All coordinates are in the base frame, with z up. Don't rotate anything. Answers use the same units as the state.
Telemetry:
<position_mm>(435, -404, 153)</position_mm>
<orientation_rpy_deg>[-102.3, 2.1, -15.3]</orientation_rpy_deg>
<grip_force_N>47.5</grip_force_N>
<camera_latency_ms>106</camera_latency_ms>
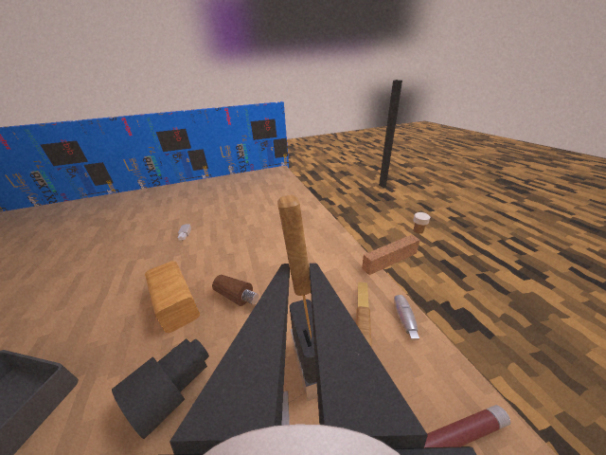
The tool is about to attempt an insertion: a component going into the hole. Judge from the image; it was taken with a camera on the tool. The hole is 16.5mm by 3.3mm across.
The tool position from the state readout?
(435, -404, 153)
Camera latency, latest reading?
106 ms
